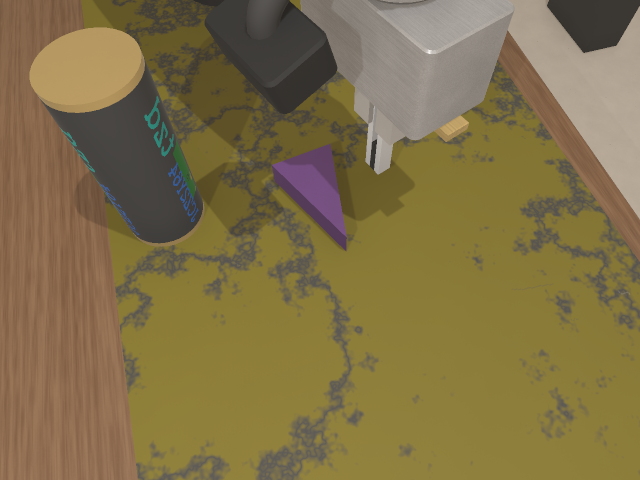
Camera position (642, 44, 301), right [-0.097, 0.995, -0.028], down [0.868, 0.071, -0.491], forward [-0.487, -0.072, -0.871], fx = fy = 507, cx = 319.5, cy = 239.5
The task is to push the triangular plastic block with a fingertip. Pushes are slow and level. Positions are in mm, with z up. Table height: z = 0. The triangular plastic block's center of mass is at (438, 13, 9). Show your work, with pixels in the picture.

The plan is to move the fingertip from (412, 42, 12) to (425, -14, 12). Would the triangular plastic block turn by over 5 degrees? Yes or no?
Center of mass: (315, 188)
Path: (359, 159) to (279, 169)
Looking along the push, its line passes 19 mm right of the center of mass.
Pushing on the right turns it counterclockwise.
Answer: Yes
